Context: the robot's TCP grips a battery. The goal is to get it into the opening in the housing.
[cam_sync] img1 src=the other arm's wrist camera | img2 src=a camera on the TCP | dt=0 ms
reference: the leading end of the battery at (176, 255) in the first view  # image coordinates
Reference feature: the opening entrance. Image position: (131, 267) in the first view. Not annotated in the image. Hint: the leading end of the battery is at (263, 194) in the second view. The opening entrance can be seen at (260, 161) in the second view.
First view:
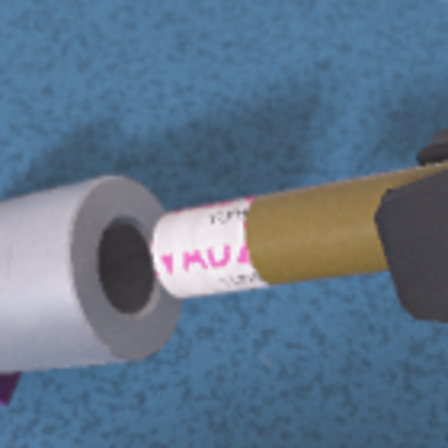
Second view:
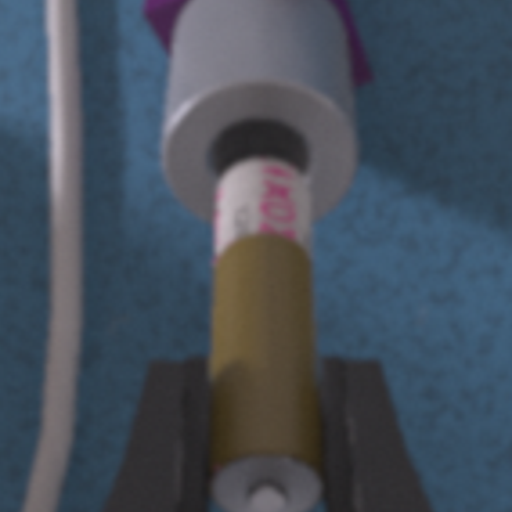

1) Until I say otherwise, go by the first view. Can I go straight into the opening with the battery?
Not yet. Shift the battery 0.06 cm toward the bottom of the picture. Then guide it straight in.
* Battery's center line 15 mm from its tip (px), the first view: (281, 238)
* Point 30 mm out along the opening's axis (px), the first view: (344, 233)
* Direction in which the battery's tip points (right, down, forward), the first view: [-0.76, 0.09, 0.64]
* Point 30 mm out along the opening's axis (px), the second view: (261, 334)
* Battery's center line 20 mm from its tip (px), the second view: (264, 311)
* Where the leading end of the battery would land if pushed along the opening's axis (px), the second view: (263, 158)
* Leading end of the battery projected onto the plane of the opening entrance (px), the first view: (131, 262)

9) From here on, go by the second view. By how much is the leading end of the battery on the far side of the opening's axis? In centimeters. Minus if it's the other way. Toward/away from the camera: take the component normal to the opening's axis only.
-0.05
